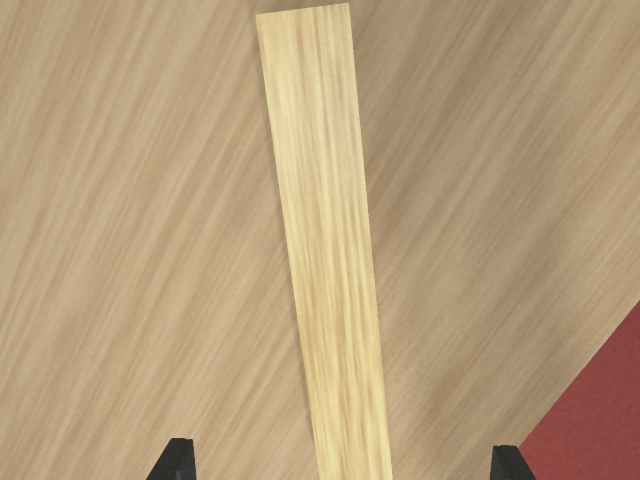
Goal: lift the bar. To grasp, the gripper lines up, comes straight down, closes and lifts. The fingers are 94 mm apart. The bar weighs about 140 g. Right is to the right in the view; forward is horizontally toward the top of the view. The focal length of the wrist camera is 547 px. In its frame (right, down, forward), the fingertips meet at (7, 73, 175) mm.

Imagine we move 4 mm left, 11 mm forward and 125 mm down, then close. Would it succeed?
No
